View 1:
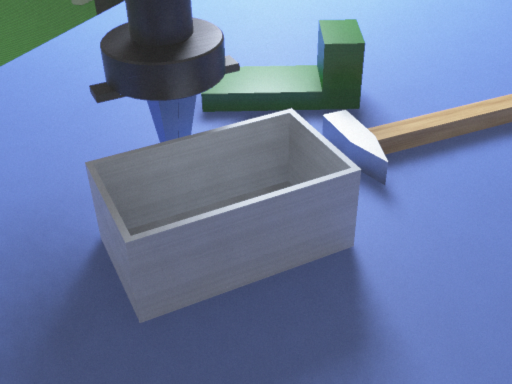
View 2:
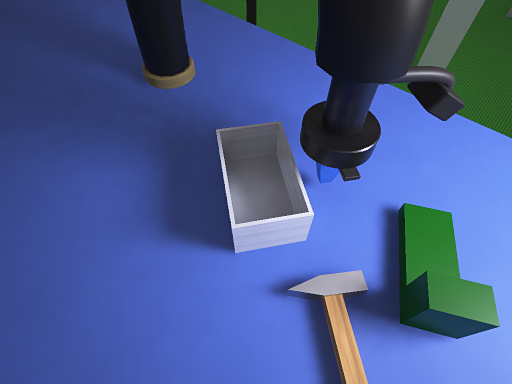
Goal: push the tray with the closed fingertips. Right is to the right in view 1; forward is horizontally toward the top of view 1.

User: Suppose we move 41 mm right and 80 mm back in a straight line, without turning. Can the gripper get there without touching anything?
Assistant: No.
